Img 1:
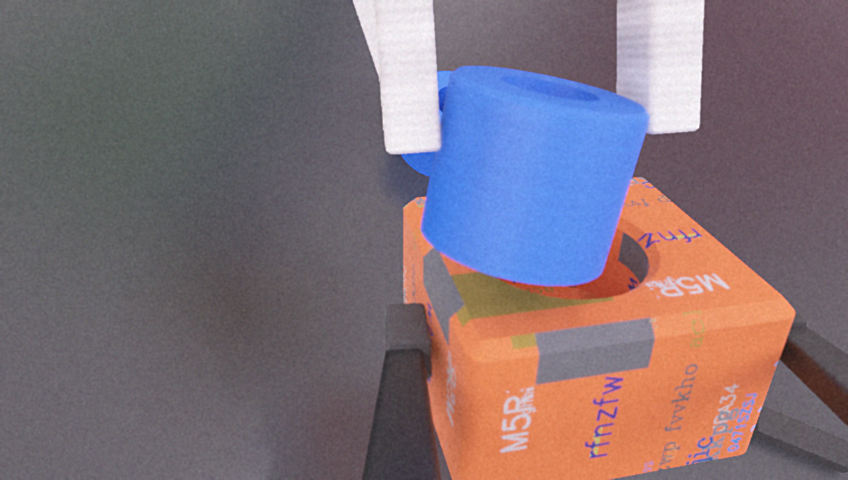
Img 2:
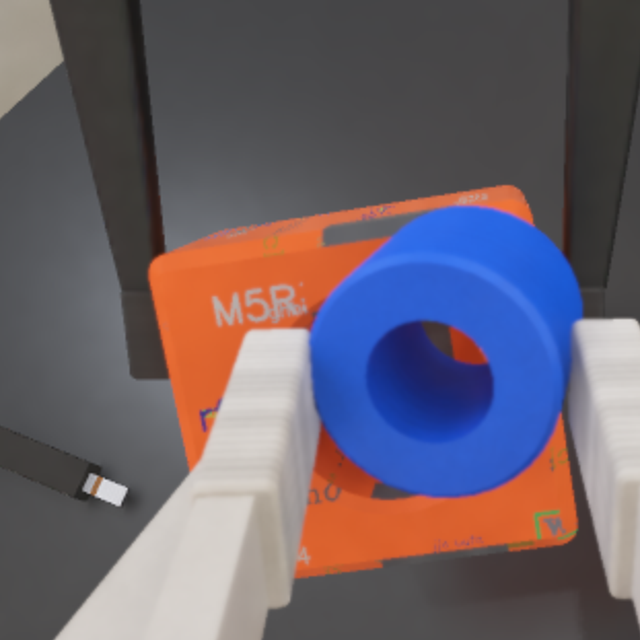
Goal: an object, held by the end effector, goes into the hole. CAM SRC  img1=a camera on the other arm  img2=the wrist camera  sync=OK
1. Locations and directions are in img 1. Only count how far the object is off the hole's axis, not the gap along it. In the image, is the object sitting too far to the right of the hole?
No
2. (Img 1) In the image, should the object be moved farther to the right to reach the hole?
Yes
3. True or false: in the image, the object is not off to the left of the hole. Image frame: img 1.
False
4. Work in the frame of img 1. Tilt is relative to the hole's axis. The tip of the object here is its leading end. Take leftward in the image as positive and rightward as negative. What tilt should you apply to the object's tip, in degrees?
-8°
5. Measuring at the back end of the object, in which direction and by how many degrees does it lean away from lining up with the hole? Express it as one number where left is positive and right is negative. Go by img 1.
-8°
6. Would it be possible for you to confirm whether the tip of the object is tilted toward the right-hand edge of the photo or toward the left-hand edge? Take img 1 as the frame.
It is tilted toward the left-hand edge.
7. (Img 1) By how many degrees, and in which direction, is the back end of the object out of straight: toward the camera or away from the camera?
10°, away from the camera
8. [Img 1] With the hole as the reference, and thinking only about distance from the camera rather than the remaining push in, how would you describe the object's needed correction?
Further from the camera
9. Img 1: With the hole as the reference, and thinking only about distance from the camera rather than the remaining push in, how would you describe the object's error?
Closer to the camera than the target
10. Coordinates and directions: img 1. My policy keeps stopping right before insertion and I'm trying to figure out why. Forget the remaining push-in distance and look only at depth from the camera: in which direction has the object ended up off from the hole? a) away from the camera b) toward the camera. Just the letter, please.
b
